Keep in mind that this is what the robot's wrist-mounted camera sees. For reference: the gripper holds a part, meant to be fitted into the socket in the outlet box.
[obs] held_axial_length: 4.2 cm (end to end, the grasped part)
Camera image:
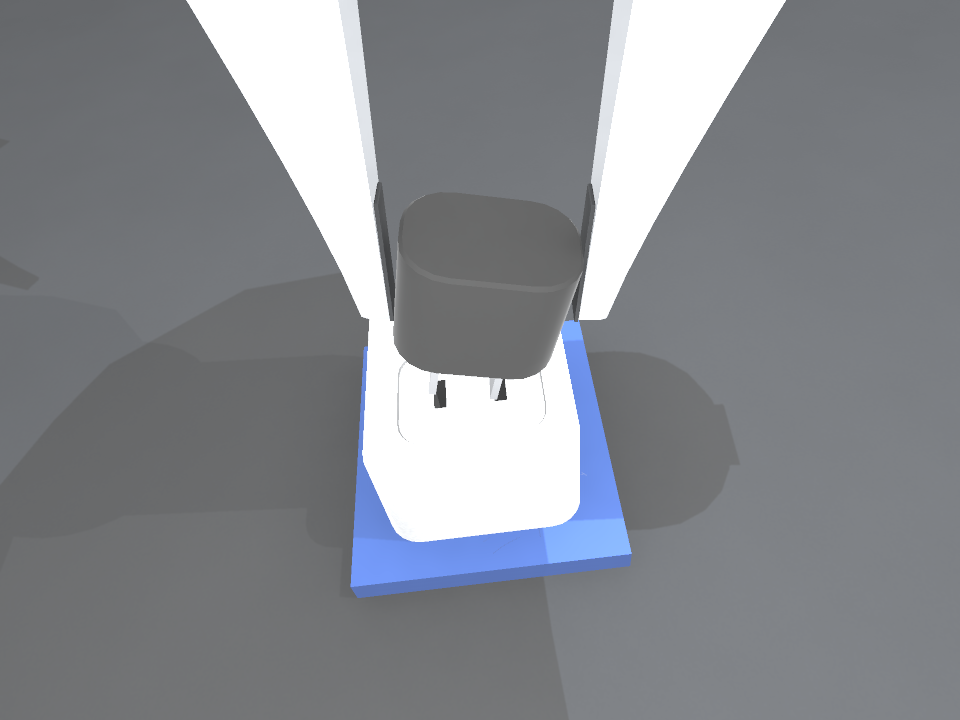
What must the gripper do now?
Tilt the part's rear end 13 deg to the left and 6 deg away from the viewer, pivoting on its lower end. Turn it 4 deg anticlockwise, as seen from its rear end. Shift the part 1.1 mm to the right. Then push it straight in.
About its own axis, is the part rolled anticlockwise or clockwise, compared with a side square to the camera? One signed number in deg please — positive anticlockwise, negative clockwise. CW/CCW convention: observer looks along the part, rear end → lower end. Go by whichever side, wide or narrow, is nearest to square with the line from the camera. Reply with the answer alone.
8
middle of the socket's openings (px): [469, 390]
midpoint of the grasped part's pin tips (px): [463, 385]
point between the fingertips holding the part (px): [484, 310]
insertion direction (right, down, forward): [0.10, 0.64, 0.76]
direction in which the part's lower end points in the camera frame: [-0.14, 0.59, 0.79]
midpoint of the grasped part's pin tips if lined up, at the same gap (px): [468, 384]
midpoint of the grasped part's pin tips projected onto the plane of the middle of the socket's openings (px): [464, 390]
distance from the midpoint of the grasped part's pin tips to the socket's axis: 1.2 mm
